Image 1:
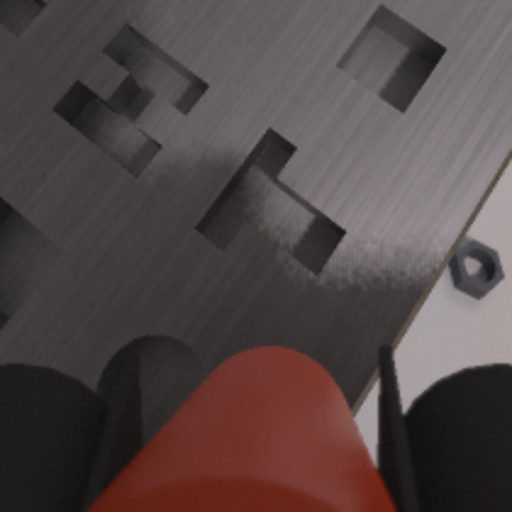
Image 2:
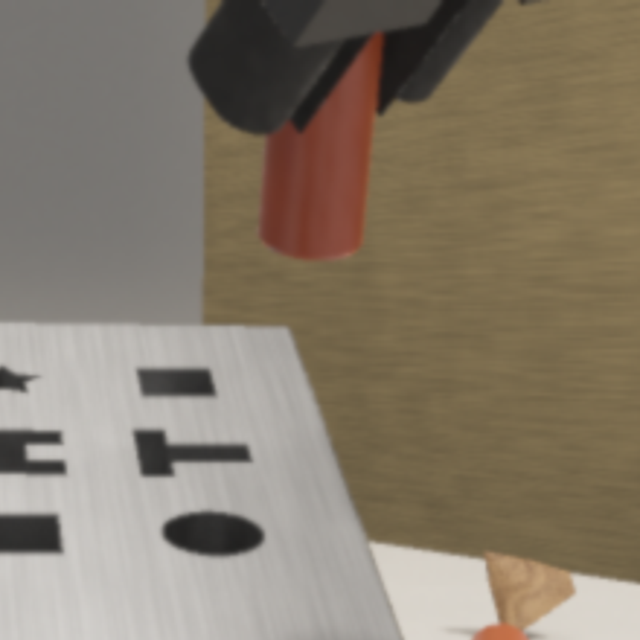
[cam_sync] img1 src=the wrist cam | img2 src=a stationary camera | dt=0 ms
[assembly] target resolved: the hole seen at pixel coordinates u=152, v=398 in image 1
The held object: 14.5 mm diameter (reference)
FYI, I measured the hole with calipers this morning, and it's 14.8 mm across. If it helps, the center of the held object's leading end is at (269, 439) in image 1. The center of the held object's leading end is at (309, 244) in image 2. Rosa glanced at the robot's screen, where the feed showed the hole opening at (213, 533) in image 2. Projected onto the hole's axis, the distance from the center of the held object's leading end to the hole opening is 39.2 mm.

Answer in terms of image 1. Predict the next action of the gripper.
Shift the held object 16.0 mm left and 0.7 mm down in the image. Then slide it straight in.
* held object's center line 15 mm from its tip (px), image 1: (263, 477)
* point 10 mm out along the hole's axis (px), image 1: (139, 408)
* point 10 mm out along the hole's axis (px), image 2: (216, 468)
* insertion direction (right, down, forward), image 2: [-0.07, 0.87, 0.49]
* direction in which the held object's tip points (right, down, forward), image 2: [-0.08, 0.86, 0.50]
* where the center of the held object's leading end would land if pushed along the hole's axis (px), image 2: (290, 503)
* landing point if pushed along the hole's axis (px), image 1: (277, 392)
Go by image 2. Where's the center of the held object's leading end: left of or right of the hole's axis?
right
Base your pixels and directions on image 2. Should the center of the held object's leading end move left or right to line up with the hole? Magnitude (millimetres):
10.9 mm left
